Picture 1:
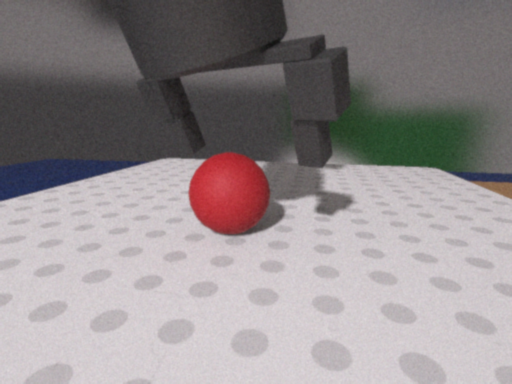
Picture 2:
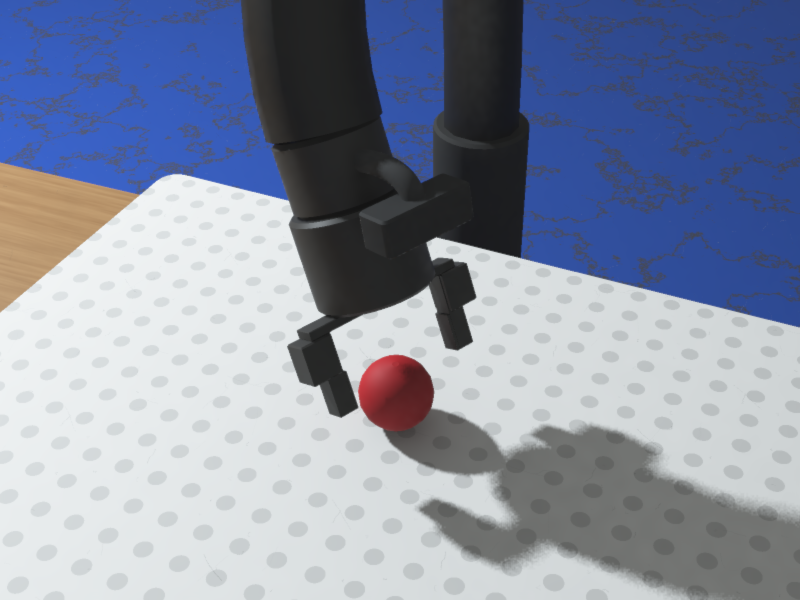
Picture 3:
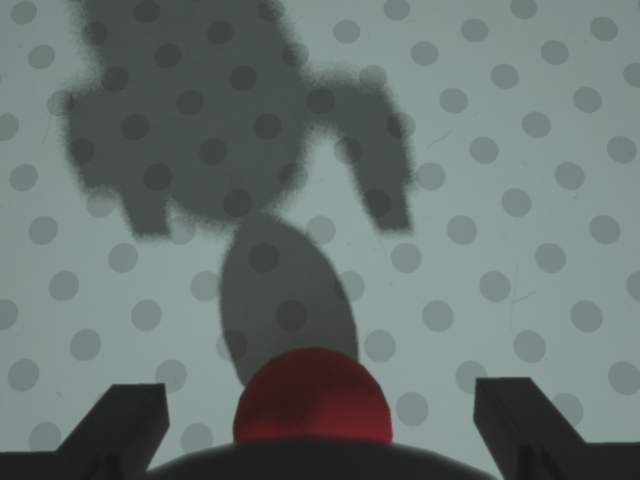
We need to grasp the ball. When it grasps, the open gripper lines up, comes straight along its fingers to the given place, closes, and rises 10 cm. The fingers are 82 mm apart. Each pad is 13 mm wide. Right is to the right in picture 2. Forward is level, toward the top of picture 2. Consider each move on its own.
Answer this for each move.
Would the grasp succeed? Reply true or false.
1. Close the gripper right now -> false
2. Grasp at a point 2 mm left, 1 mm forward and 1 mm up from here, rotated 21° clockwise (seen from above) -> false
